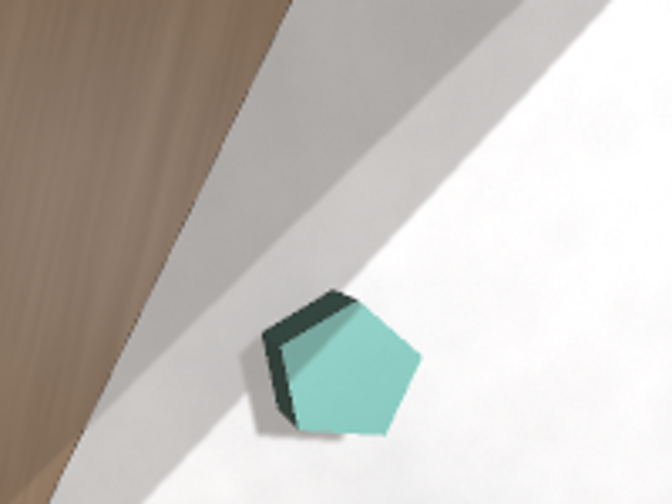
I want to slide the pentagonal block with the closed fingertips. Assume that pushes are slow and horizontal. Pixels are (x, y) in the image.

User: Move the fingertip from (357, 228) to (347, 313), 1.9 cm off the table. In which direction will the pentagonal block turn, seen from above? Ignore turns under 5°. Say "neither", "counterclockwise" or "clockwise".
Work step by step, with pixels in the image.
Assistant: In the image, it goes mostly down.
The center of mass is at (336, 365). Projected to the push's height, it's at (342, 369).
The push's line passes through the center of mass.
Pushing down, through the center of mass, slides it with almost no turn.
Answer: neither
